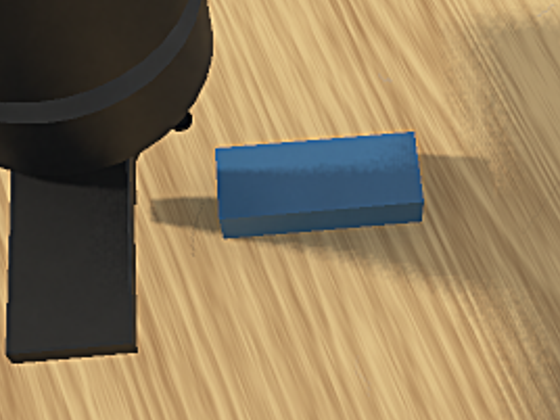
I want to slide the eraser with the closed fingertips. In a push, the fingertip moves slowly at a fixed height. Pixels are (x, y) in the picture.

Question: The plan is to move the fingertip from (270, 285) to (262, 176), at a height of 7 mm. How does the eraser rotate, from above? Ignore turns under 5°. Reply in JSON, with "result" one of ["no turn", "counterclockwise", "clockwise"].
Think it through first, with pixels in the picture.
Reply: In the picture, it goes mostly up.
The center of mass is at (319, 185).
The push's line passes left of the center of mass.
Pushing up, left of the center of mass, turns it clockwise.
Answer: {"result": "clockwise"}
